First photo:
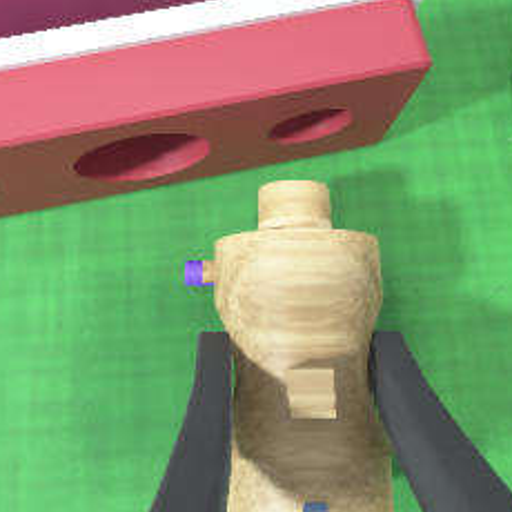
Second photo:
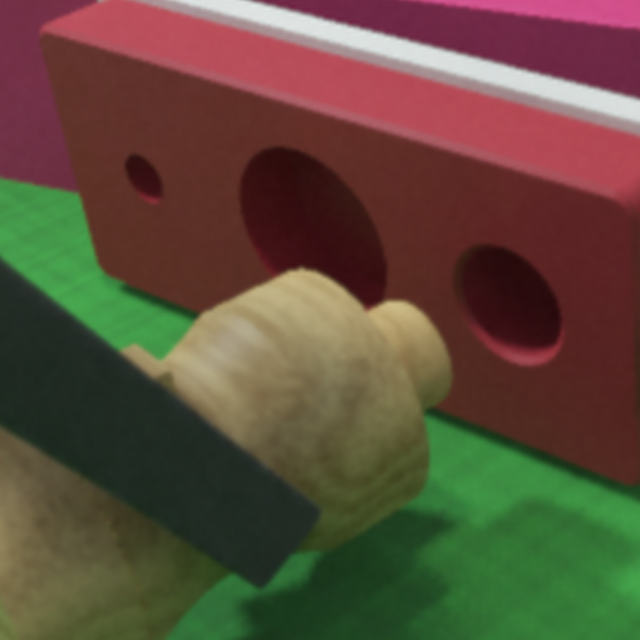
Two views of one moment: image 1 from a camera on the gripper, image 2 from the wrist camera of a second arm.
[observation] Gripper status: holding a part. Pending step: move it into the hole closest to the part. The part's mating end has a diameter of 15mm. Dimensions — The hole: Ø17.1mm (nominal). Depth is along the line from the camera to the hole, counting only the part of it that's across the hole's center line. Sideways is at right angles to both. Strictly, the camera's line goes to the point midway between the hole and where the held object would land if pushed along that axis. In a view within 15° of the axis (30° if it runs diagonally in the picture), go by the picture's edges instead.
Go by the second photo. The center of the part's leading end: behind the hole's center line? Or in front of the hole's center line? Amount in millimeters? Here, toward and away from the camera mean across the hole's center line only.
behind, 6.1 mm

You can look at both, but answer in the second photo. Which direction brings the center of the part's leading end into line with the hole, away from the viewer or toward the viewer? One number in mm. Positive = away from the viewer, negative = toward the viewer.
-6.1

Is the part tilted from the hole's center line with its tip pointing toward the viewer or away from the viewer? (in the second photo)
toward

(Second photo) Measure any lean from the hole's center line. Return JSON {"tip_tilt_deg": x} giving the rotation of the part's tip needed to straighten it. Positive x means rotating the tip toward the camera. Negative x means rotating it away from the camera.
{"tip_tilt_deg": -7}
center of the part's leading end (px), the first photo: [293, 188]
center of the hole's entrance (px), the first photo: [309, 127]
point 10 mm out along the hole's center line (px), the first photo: [320, 171]
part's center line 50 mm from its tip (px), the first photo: [303, 446]
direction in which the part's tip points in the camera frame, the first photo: [0.00, -0.95, 0.30]
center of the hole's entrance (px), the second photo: [507, 305]
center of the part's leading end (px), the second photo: [417, 350]
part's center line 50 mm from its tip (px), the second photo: [73, 539]
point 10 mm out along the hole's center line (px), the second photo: [461, 341]
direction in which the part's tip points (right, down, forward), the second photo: [0.69, -0.40, 0.60]
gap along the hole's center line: 12.1 mm
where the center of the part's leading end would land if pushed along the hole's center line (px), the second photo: [472, 307]
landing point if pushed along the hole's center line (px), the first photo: [280, 136]
